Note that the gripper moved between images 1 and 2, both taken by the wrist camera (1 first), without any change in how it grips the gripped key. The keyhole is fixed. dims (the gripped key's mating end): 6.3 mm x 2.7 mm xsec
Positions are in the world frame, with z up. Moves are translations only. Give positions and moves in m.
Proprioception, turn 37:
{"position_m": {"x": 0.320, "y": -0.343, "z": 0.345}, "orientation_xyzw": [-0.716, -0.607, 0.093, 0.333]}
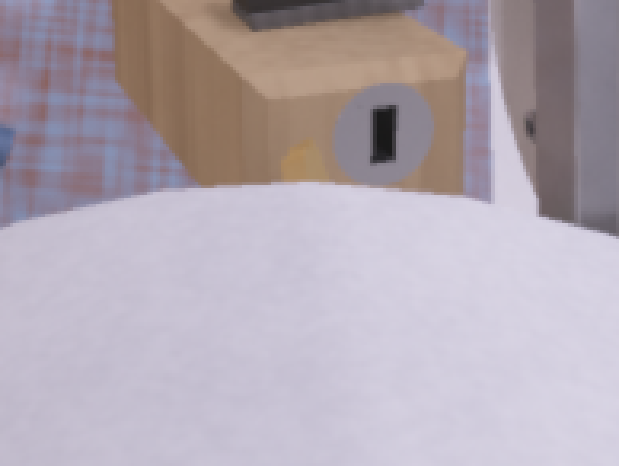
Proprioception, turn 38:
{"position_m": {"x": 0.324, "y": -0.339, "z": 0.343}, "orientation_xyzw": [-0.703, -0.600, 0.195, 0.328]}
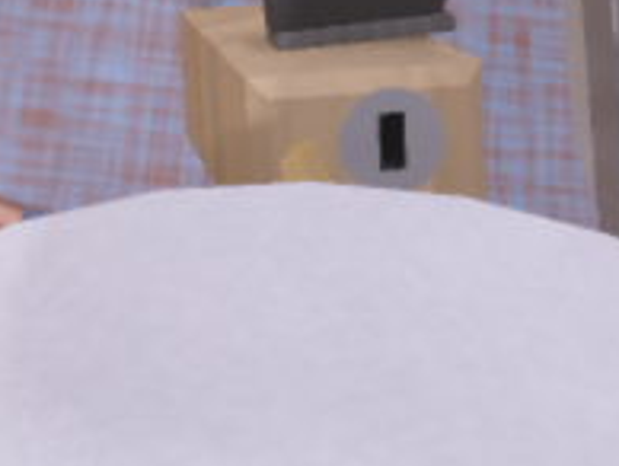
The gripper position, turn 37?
{"x": 0.320, "y": -0.343, "z": 0.345}
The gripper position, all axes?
{"x": 0.324, "y": -0.339, "z": 0.343}
